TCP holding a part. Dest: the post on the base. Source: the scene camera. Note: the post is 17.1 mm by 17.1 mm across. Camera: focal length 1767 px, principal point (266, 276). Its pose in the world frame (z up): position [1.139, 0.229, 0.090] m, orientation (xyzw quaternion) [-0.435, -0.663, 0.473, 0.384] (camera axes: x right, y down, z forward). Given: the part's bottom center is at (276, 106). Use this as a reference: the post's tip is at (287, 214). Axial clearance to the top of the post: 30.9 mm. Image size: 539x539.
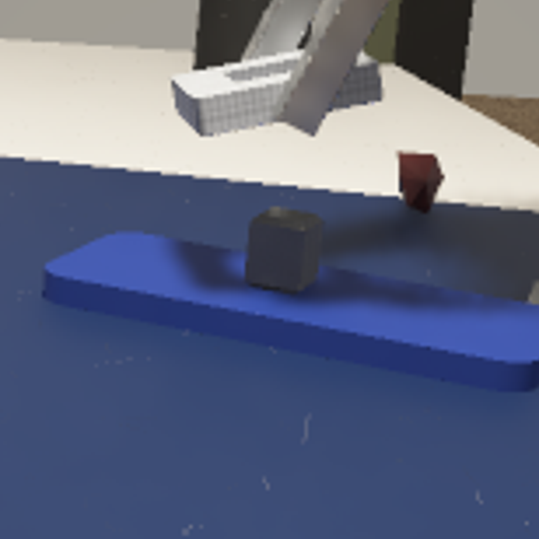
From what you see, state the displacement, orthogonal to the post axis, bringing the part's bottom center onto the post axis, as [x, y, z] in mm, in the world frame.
[0.0, 6.7, 0.0]
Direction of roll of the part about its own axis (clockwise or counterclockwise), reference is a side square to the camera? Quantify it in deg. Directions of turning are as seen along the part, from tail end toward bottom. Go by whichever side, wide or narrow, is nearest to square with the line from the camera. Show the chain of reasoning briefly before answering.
Across its bottom, its midline runs from (187, 124) to (364, 88)
Square to the camera, that would run from (187, 121) to (366, 90)
So it's rolled about 9° counterclockwise
=> Counterclockwise, 9°
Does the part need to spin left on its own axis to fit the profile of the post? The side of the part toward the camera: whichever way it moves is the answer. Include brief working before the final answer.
Across its bottom, its midline runs from (187, 124) to (364, 88)
Matched to the post, that would run from (193, 115) to (363, 96)
So it's rolled about 30° right
=> Yes
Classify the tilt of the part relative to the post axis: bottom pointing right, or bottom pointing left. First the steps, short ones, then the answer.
Bottom at (276, 106)
10 mm back along its center line: (270, 72)
If it were straight, that would be at (280, 71)
The difference has a component of 9.2 px left
At about 3.48 px/mm, that's 9.2 / 3.48 = 2.6 mm
Its tail end leans asin(2.6 / 10) = 15° that way, so its bottom points right
=> Right
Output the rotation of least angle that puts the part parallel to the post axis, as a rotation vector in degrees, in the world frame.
[-14, -5, 0]
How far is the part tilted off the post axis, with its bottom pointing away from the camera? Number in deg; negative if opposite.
1
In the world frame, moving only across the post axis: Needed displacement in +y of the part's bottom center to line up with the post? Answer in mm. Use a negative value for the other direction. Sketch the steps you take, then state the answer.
Move right ≈ 6.4 mm, along [-0.30, 0.95, 0.00]
Move away from the camera ≈ -2.0 mm, along [-0.95, -0.30, 0.00]
y: 6.4 × 0.95 + -2.0 × -0.3 = 6.7 mm
=> 6.7
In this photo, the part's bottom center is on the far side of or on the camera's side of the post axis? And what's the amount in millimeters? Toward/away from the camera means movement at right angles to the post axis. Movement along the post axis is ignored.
Unclear from this view: somewhere between 10.0 mm to the camera's side and 10.0 mm to the far side. I'd look again from closer, or from another side.
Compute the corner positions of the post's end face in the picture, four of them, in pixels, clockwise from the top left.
(259, 214), (273, 206), (315, 213), (301, 221)
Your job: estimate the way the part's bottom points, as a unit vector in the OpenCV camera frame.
[0.17, 0.95, 0.26]
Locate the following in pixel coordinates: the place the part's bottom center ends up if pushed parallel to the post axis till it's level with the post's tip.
(266, 210)
